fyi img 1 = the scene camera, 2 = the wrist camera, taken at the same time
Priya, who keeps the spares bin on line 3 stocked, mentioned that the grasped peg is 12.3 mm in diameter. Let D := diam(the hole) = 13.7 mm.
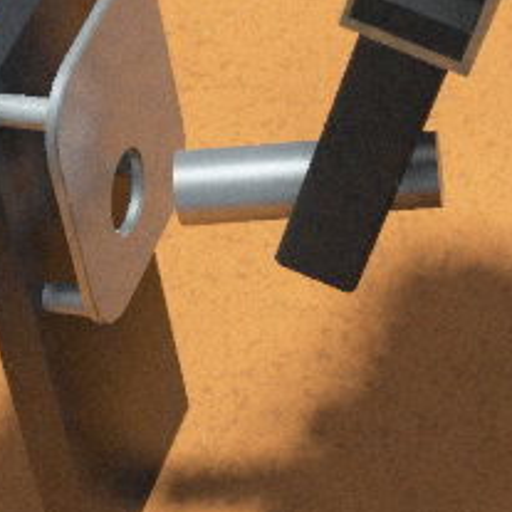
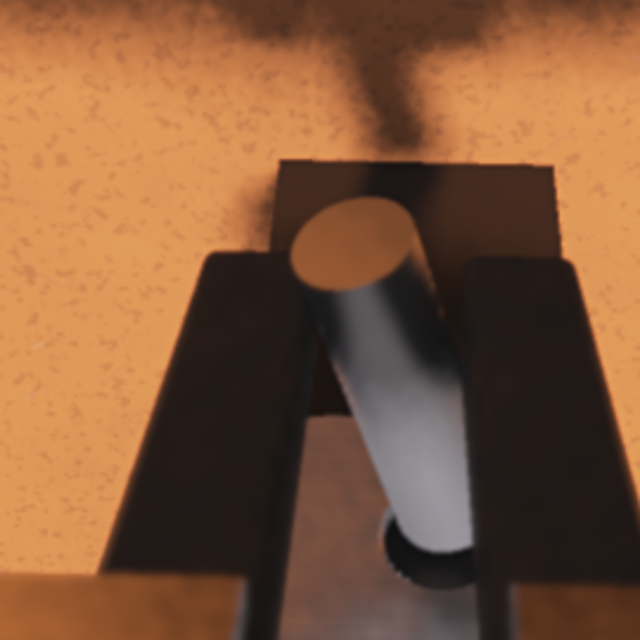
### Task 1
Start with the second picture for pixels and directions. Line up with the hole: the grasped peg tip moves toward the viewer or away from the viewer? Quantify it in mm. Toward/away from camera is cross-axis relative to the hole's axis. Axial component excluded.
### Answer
Away, 2.7 mm
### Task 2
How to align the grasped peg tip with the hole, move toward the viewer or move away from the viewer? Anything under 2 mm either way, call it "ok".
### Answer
Away
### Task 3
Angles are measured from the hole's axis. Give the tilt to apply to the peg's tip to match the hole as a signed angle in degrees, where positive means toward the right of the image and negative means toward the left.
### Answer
-15°
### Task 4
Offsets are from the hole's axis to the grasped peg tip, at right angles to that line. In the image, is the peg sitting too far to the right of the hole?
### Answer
Yes
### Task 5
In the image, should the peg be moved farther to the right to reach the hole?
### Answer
No
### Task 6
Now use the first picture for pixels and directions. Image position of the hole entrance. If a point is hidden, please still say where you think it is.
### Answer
(128, 191)
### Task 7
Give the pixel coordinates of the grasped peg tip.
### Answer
(179, 188)
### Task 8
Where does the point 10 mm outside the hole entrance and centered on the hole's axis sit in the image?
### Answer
(185, 198)
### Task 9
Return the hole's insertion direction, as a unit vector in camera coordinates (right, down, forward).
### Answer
[-0.95, -0.09, 0.31]
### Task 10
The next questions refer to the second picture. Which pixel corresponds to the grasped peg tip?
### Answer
(450, 503)
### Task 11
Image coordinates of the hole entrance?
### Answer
(440, 535)
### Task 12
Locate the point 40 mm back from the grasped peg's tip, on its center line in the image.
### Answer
(358, 257)
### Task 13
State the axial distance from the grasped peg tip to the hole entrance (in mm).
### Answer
9.7 mm
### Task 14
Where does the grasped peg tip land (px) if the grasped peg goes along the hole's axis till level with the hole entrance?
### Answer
(447, 555)
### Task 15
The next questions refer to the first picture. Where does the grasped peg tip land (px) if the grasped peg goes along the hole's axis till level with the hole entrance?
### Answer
(123, 182)
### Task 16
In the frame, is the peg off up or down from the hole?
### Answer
up
